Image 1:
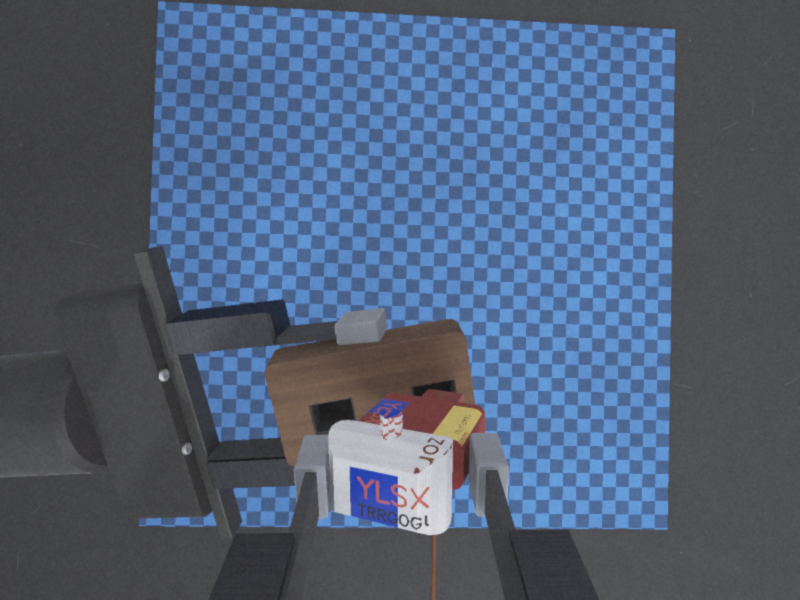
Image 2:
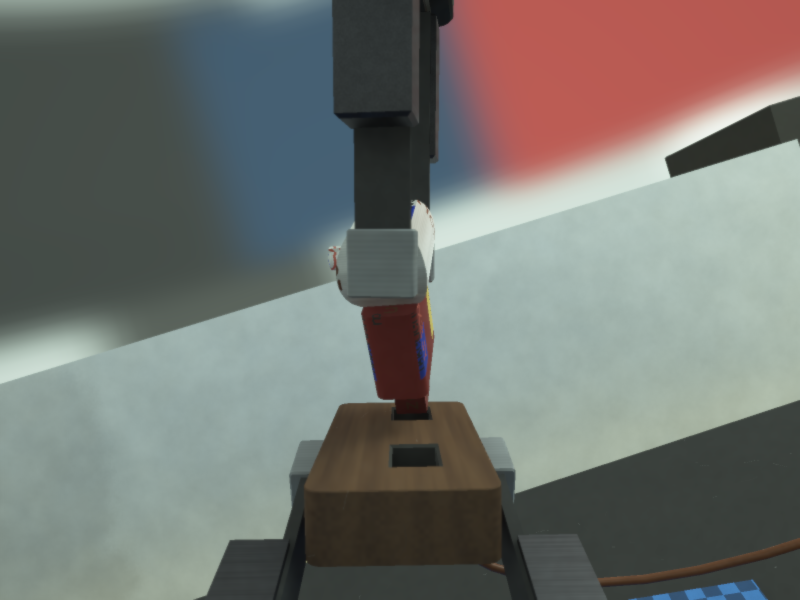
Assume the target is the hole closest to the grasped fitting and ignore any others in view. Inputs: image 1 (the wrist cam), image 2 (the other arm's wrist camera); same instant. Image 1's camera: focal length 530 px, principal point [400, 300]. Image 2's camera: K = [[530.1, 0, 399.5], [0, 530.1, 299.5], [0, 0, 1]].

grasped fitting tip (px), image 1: [446, 403]
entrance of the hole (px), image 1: [435, 398]
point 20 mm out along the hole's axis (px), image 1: [442, 424]
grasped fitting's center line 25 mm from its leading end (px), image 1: [424, 431]
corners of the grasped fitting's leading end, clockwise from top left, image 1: [430, 389], [463, 393], [462, 417], [429, 412]
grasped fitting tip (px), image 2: [413, 400]
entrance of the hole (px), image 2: [411, 413]
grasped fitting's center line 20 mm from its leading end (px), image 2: [405, 350]
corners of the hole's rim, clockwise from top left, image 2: [393, 407], [427, 406], [430, 419], [393, 419]
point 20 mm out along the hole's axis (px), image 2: [410, 352]
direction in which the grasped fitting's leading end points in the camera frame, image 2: [0.14, 0.88, 0.46]
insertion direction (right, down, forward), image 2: [0.02, 1.00, 0.06]
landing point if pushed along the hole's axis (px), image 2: [414, 410]
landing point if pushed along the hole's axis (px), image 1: [445, 399]
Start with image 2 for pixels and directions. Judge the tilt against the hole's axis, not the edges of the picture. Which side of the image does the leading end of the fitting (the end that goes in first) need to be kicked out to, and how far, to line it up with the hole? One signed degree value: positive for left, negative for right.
7°
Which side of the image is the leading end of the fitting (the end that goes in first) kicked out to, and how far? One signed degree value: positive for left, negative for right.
-7°
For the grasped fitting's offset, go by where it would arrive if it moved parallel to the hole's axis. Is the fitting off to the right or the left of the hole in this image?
The right
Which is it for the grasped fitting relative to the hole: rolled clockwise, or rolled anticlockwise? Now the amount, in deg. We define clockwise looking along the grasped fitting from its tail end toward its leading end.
9° clockwise
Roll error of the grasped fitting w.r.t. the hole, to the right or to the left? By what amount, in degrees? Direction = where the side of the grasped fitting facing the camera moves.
9° left
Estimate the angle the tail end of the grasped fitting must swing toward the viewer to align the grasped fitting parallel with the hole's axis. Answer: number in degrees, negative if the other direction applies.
-24
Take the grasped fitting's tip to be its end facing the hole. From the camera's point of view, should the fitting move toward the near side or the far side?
Toward the near side.
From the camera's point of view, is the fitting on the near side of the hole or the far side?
The far side.
